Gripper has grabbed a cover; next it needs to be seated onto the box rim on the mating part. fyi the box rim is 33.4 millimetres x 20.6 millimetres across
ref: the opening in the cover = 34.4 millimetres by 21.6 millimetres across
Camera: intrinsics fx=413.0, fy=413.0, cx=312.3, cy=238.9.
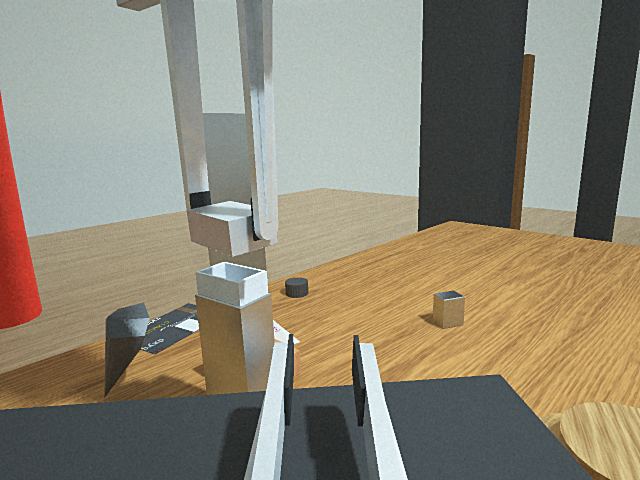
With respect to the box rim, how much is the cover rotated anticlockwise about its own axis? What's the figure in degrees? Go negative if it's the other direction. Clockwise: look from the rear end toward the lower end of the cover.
-10.5

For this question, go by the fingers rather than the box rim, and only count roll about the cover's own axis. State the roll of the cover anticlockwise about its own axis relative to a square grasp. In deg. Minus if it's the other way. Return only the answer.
-10.5

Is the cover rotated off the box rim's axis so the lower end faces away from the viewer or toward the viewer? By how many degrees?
away, 2.2 deg

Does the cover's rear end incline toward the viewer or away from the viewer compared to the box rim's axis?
toward

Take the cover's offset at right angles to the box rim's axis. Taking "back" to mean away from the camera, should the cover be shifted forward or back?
back
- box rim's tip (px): [230, 271]
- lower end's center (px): [233, 242]
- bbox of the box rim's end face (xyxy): [195, 261, 266, 282]
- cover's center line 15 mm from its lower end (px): [229, 211]
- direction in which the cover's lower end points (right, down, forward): [0.06, 0.96, 0.29]

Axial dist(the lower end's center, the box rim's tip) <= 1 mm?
no
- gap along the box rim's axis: 21.6 mm
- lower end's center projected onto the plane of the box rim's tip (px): [237, 285]
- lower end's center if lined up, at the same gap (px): [226, 232]
